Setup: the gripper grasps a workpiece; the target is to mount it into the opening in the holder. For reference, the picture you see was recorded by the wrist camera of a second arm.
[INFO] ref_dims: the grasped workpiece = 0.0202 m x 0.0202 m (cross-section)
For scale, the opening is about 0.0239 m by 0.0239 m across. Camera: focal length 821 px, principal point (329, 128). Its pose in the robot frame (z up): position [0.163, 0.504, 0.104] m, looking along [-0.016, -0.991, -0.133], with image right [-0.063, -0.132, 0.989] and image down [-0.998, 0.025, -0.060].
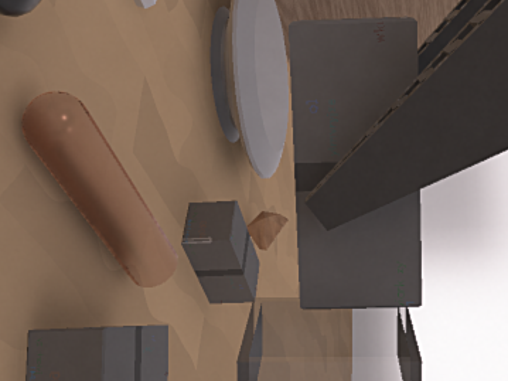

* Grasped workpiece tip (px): (361, 288)
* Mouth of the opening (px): (329, 326)
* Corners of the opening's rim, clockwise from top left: (261, 300), (397, 300), (410, 357), (248, 357)
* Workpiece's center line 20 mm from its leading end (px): (357, 178)
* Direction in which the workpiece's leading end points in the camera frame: [0.03, 0.99, 0.14]
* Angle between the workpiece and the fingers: 54 degrees
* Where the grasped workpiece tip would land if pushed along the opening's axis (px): (360, 298)
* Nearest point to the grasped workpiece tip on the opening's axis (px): (329, 316)
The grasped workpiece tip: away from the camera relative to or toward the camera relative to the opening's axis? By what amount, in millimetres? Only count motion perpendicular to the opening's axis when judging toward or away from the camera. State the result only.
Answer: 13.2 mm away
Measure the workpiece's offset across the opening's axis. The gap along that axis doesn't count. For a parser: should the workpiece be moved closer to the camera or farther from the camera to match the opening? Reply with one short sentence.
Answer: It should be moved closer to the camera.
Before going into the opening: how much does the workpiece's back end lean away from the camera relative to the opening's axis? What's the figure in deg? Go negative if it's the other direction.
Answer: 0
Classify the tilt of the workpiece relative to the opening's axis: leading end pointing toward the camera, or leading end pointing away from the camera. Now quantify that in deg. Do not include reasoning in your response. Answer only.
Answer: 0 degrees
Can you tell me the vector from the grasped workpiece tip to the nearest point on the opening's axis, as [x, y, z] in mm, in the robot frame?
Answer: [-1.3, 13.6, -3.9]
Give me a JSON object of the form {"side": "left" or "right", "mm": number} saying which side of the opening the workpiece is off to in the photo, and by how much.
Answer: {"side": "right", "mm": 5.3}
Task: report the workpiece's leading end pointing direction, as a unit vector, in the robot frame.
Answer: [-0.99, -0.12, -0.04]
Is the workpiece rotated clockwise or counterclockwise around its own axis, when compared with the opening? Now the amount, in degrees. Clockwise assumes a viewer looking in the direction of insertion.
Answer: 2 degrees clockwise
